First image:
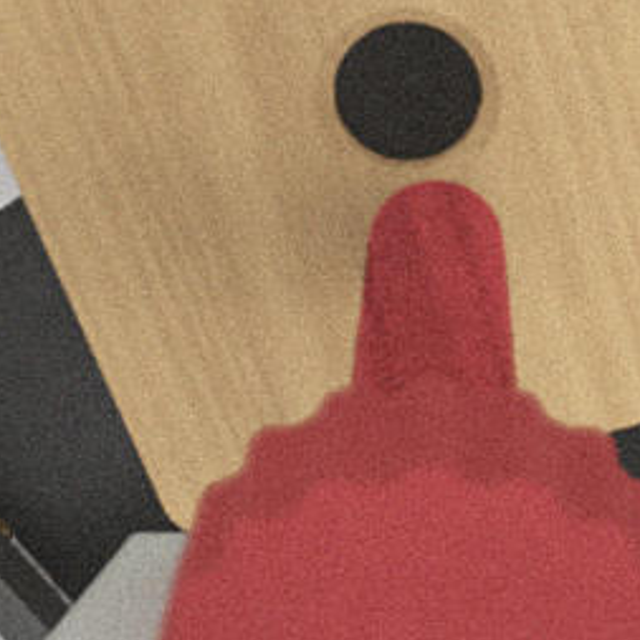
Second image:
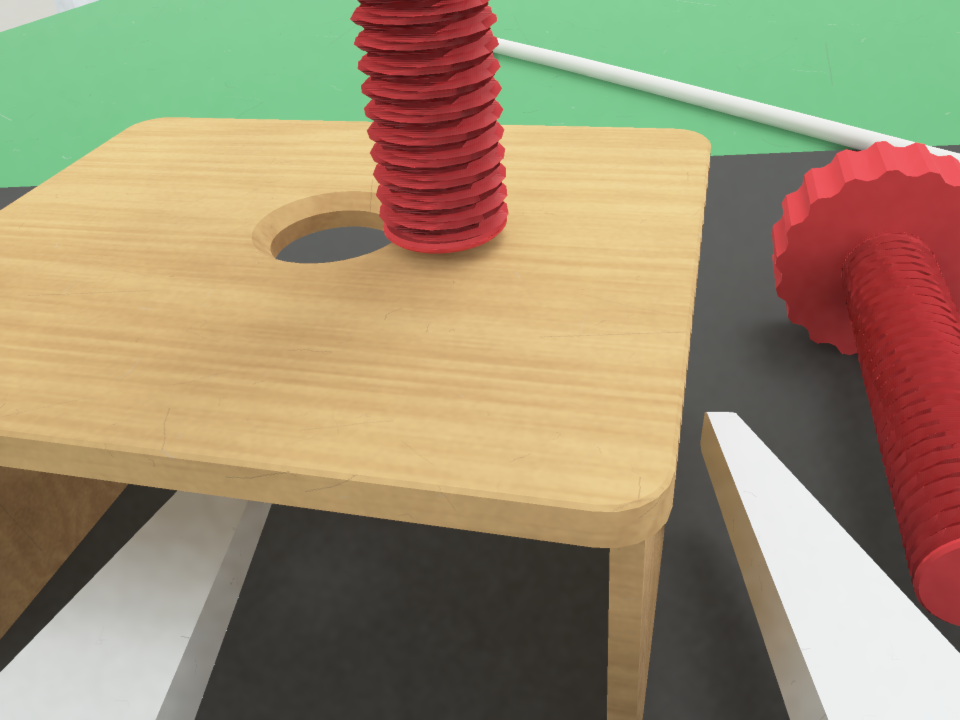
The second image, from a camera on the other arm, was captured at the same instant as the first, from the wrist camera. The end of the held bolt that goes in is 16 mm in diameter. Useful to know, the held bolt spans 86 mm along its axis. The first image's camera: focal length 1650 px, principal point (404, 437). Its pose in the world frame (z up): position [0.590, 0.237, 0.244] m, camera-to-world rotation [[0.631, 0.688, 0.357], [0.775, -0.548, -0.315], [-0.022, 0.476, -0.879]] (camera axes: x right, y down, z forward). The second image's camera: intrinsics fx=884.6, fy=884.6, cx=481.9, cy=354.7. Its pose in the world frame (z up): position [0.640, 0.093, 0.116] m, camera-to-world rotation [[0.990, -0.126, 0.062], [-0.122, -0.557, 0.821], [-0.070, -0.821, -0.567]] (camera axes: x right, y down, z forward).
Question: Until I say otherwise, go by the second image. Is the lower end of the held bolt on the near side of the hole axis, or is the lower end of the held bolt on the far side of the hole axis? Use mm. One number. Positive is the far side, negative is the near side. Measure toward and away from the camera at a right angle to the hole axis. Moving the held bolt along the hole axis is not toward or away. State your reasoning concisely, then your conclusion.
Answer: The second image: tip at (445, 225), hole at (332, 224)
The first image: tip at (435, 241), hole at (406, 101)
Let g be the gap along the axis, d the offset away from the second image's camera, and s the offset to the right in the second image
s ≈ 14.3 mm
In the second image it looks -2.3 mm out along the axis: 0.91 g + 0.42 d - 0.03 s = -2.3
In the first image it looks 15.5 mm out along the axis: 0.29 g - 0.67 d + 0.68 s = 15.5
Solving: g = 1.6 mm, d = -7.9 mm
So: -7.9
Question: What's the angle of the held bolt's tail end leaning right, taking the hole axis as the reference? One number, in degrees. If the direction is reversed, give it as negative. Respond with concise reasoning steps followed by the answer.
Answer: Tip at (445, 225)
20 mm back along its center line: (428, 63)
If it were straight, that would be at (428, 63)
The difference has a component of 0.1 px left
At about 8.96 px/mm, that's 0.1 / 8.96 = 0.0 mm
Its tail end leans asin(0.0 / 20) = 0° that way
So: 0
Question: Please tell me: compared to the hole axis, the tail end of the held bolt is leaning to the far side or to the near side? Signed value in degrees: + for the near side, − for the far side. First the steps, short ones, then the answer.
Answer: If it were straight, the held bolt would be seen about 64° from end-on
It's seen about 64° from end-on
Its tail end leans 64 - 64 = 0°
So: 0
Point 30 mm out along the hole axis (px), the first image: (400, 195)
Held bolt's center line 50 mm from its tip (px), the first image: (432, 453)
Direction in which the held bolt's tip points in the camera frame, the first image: [0.02, -0.48, 0.88]
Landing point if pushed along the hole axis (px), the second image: (446, 237)
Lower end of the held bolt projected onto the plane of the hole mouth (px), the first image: (435, 236)
